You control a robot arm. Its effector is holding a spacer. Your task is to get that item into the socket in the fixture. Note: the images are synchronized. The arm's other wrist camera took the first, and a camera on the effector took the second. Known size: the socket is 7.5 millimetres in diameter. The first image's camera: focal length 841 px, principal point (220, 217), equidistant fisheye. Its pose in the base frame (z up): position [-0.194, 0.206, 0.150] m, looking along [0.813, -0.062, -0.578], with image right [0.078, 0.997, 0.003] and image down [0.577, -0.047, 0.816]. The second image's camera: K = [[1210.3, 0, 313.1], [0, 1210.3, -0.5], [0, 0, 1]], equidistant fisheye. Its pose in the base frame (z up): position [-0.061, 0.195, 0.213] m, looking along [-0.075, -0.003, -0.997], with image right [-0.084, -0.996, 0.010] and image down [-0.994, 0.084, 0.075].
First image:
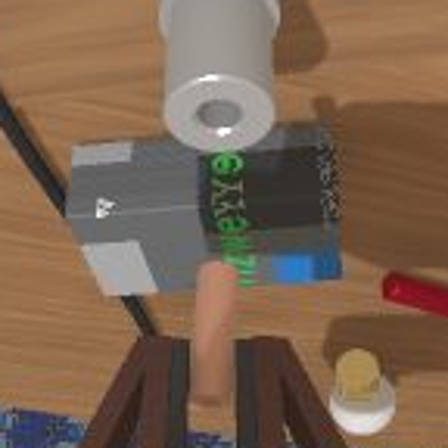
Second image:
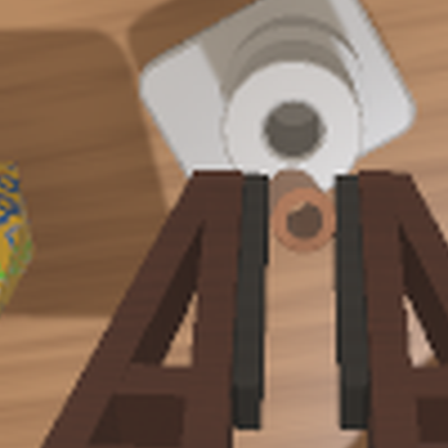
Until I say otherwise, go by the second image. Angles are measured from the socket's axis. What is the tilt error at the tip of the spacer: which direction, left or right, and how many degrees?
Left, 4°

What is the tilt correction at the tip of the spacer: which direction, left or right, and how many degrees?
Right, 4°

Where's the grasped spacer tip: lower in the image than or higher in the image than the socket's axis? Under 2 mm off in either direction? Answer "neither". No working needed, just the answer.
neither

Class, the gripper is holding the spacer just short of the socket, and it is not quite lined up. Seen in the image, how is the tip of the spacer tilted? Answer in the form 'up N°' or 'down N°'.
down 7°
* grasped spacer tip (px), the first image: (219, 270)
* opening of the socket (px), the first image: (219, 117)
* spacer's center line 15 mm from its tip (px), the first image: (212, 369)
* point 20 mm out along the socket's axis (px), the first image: (219, 214)
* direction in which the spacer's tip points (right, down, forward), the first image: [0.07, -0.88, 0.48]
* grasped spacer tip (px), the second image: (291, 195)
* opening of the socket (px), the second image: (292, 130)
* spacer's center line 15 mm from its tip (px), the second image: (301, 214)
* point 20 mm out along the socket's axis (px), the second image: (291, 161)
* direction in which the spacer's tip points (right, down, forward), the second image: [-0.08, 0.05, 1.00]
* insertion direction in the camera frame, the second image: [-0.01, -0.07, 1.00]
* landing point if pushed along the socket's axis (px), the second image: (293, 141)
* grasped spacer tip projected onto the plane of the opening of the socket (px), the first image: (219, 111)
